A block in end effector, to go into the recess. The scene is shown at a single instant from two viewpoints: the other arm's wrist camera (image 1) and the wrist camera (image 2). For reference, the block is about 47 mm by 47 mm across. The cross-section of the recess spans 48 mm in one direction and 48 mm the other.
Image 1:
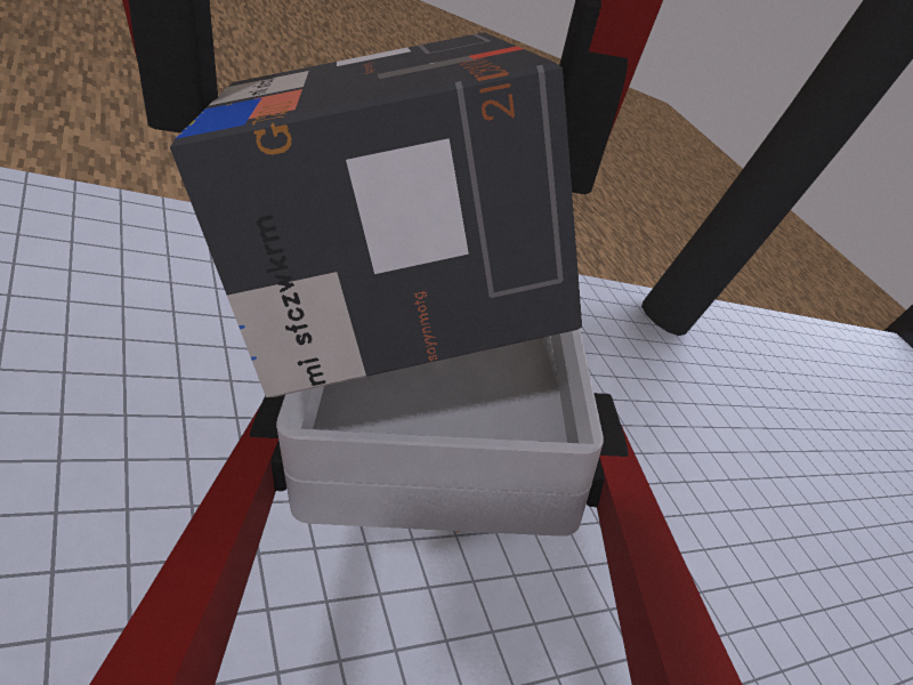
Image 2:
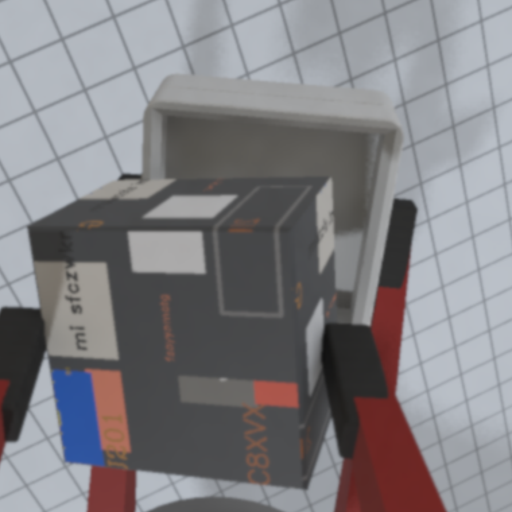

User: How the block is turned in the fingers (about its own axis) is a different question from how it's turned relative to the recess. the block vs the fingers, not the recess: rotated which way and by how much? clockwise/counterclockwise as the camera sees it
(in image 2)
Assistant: counterclockwise, 9°
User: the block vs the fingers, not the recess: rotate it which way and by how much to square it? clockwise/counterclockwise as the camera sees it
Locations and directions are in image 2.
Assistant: clockwise, 9°
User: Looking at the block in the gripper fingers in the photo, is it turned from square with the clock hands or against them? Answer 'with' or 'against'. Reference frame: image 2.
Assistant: against
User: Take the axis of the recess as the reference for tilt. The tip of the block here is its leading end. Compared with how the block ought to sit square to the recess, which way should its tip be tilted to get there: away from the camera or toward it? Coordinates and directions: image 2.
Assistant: Toward it
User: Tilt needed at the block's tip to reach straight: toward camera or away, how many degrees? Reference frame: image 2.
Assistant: Toward, 7°
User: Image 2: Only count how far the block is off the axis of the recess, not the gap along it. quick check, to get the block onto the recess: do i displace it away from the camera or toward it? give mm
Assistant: toward the camera, 7.2 mm
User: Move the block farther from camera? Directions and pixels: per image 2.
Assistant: No
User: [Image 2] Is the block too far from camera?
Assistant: Yes
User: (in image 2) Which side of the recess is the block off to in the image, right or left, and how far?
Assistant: Left, 6.1 mm
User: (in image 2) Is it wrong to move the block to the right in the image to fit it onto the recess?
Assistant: No
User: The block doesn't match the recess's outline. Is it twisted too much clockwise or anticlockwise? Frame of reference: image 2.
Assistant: anticlockwise
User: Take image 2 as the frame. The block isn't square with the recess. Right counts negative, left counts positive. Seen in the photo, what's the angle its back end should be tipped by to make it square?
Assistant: -13°
